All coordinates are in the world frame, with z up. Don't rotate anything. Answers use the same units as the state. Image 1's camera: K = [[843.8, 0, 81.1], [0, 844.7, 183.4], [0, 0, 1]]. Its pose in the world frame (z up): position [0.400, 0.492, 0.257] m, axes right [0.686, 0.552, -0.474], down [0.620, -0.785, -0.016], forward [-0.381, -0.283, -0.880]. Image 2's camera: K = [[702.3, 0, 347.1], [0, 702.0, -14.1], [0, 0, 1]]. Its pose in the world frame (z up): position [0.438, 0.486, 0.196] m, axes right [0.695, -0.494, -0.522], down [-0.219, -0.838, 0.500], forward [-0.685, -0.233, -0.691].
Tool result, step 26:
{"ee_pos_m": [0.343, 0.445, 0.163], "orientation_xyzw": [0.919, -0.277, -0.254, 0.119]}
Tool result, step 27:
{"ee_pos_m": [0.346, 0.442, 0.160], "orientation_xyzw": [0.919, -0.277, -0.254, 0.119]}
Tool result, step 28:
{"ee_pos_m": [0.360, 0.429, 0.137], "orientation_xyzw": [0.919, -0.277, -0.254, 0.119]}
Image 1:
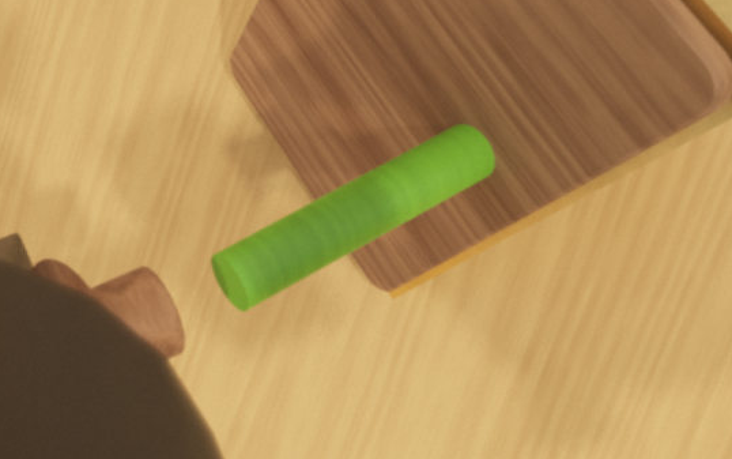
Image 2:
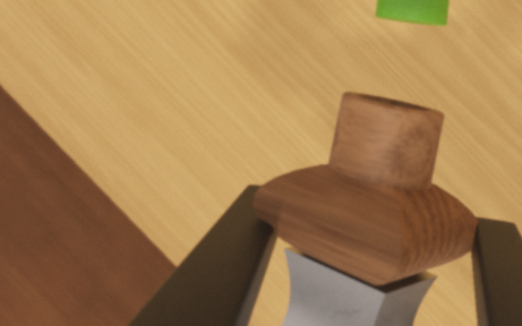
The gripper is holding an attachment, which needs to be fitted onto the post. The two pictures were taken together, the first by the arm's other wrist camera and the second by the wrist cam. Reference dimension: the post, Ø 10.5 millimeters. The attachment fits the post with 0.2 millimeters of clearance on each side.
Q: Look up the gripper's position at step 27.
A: [0.346, 0.442, 0.160]
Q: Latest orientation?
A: [0.919, -0.277, -0.254, 0.119]
